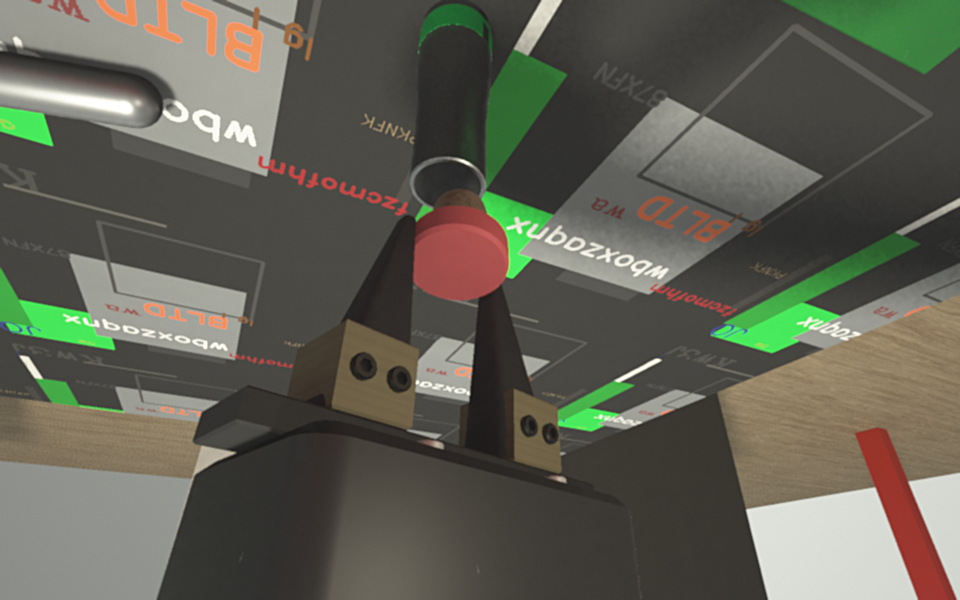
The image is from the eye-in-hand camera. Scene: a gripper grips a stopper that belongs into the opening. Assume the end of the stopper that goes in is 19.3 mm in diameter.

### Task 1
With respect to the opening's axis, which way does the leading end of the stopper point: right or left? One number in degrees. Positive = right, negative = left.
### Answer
1
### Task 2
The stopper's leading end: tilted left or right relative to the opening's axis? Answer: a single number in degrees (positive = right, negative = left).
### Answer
1
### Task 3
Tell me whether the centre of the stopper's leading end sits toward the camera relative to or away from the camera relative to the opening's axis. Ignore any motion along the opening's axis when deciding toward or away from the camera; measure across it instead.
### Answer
Away
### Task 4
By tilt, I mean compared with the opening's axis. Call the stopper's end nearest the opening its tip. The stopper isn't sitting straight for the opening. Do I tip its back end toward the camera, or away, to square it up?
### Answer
Away
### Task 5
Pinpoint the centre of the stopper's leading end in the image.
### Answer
(460, 210)
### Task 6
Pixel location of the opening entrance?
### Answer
(447, 187)
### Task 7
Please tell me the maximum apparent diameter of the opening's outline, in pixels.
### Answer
68 px
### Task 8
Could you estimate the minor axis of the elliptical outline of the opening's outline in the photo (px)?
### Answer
48 px
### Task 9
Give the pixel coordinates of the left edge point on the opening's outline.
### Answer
(413, 185)
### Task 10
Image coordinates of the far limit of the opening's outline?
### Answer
(446, 209)
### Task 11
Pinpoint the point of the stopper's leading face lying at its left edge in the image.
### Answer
(434, 208)
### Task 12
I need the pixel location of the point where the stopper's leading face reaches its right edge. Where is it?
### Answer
(485, 212)
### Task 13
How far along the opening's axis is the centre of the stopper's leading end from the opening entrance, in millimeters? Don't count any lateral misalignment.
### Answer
7.6 mm
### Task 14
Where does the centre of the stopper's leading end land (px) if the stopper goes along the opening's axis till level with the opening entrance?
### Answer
(460, 190)
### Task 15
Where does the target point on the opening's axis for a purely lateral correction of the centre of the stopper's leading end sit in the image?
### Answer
(446, 206)
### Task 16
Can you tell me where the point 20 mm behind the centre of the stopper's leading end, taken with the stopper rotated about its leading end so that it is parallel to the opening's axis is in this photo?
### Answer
(457, 267)
